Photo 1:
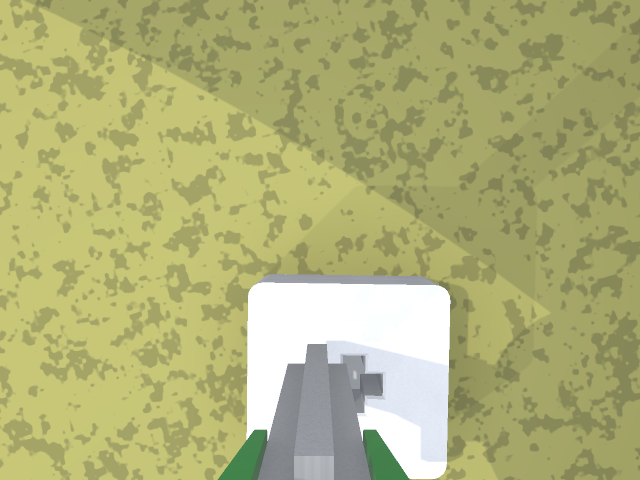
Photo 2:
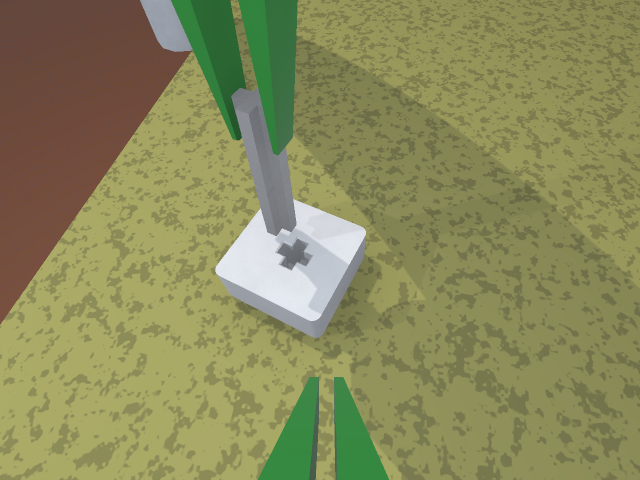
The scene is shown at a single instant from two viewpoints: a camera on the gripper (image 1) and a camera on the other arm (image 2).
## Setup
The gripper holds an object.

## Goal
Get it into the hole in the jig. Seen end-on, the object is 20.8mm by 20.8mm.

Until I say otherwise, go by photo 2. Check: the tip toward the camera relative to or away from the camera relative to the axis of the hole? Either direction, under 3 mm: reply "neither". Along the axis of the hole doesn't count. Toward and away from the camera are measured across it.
away
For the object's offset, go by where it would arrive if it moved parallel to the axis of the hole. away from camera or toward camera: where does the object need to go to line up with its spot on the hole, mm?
toward camera, 16.1 mm
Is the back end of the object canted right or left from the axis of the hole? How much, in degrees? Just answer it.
right, 2°
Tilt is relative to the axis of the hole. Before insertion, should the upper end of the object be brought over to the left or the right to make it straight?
left
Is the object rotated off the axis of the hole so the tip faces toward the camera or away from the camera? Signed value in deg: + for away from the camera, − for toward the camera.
-1
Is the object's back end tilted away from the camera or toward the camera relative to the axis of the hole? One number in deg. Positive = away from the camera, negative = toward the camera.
1
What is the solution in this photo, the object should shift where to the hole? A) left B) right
B
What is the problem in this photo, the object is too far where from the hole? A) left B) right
A
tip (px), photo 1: (317, 373)
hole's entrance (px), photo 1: (353, 385)
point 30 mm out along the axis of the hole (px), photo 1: (358, 414)
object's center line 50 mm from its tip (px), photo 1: (315, 424)
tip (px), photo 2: (280, 222)
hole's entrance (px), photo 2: (294, 253)
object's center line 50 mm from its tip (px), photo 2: (269, 167)
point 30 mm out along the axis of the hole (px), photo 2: (288, 227)
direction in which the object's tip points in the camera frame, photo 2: [0.01, 0.55, 0.83]
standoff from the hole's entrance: 15.2 mm
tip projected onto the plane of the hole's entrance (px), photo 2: (283, 235)
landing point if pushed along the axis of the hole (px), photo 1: (317, 361)
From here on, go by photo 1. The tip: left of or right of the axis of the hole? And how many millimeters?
left, 13.4 mm
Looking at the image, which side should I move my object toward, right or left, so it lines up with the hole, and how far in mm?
Right, 13.4 mm
